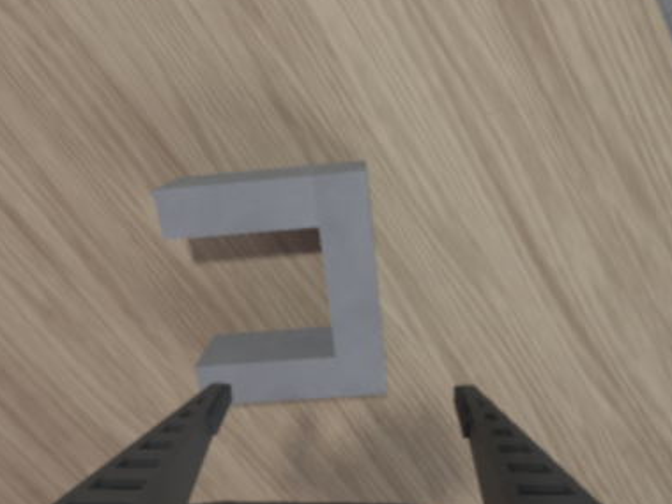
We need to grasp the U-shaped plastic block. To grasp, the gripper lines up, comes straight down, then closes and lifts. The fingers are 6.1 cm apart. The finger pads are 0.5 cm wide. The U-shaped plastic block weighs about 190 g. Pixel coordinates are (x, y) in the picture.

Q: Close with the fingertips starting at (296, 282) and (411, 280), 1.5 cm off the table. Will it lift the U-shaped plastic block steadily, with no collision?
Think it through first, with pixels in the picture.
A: Way in: clear.
The fingers overlap it by 1.7 cm from their tips.
Width at the pads: 2.4 cm
Once gripped, the pads press on it head-on.
Weight: about 190 g
Center of mass: (301, 283), 2.9 cm horizontally from the middle of where it's gripped
The pads can hold that.
Answer: Yes.
